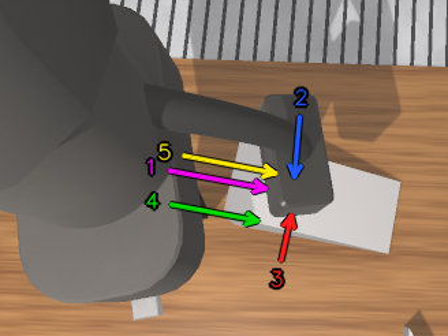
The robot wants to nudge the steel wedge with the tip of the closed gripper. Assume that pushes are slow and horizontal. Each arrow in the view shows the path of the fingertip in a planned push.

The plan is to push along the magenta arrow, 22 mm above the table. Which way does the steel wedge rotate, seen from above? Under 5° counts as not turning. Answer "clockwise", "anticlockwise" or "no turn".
no turn
